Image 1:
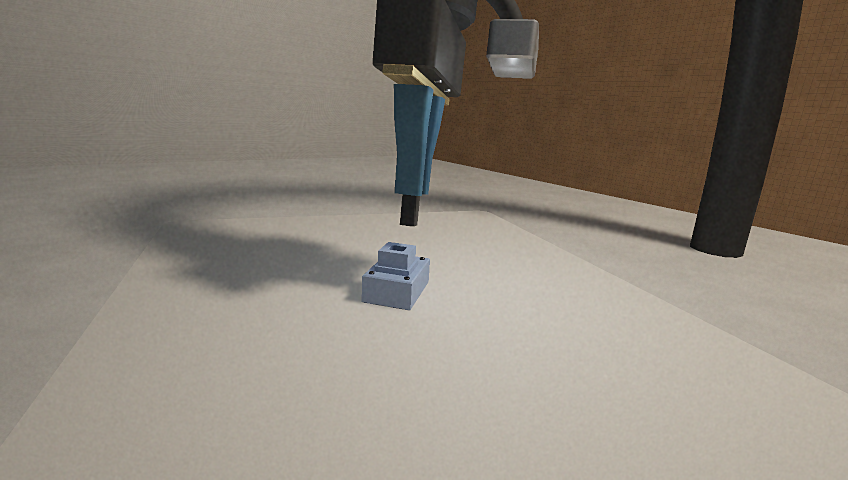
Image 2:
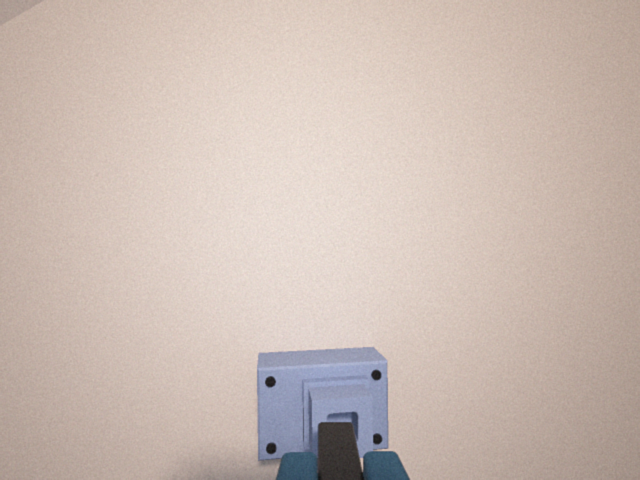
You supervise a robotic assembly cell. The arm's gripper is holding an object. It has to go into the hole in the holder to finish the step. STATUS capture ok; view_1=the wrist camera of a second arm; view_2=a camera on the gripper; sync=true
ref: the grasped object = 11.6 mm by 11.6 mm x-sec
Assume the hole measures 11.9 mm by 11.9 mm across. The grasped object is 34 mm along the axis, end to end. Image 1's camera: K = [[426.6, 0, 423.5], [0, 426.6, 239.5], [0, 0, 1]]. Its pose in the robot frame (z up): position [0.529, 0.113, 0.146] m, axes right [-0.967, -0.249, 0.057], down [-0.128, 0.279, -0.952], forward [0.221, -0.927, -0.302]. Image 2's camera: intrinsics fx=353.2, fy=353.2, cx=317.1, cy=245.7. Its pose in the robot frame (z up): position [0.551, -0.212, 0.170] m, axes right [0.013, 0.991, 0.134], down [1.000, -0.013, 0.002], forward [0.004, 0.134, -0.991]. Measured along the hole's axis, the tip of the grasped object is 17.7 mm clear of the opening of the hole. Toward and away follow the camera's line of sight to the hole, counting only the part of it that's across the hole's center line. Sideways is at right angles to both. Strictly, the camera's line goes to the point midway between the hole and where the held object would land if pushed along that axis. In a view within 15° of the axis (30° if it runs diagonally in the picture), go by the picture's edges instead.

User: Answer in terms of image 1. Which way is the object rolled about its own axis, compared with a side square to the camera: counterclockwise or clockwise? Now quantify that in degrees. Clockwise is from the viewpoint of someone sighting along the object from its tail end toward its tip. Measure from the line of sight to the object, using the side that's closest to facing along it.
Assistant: Hard to tell from this view: probably between 40 degrees clockwise and 8 degrees clockwise. A closer look or another angle would help.

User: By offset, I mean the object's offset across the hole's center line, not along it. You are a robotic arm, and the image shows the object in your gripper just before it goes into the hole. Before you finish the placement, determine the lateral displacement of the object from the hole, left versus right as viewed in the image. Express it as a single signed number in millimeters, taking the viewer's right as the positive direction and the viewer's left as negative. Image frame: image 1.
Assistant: +7.6 mm

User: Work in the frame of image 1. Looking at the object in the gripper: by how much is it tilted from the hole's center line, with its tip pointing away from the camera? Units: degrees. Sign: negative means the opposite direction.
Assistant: -7

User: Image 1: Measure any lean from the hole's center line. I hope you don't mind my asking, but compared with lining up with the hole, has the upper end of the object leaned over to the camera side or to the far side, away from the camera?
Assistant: Far side

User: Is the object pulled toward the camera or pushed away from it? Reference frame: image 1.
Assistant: pushed

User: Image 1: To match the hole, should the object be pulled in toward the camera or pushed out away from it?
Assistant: Pulled in

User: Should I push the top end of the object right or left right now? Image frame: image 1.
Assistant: Left

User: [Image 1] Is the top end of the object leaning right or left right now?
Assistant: Right
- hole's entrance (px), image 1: (397, 248)
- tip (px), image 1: (408, 224)
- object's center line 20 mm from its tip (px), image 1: (411, 199)
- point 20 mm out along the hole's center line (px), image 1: (398, 223)
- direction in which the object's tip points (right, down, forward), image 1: [-0.10, 0.98, 0.18]
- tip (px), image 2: (335, 439)
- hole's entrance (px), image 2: (342, 429)
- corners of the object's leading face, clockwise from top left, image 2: (317, 422), (353, 421), (353, 457), (317, 458)
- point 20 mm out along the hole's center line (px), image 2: (355, 461)
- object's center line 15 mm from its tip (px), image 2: (338, 468)
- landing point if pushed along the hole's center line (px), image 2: (326, 414)
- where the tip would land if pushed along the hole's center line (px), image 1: (407, 246)

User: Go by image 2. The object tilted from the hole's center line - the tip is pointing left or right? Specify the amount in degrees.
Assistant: right, 7 degrees

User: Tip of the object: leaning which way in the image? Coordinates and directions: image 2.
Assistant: Right

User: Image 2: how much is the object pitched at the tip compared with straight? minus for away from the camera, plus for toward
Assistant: -3°
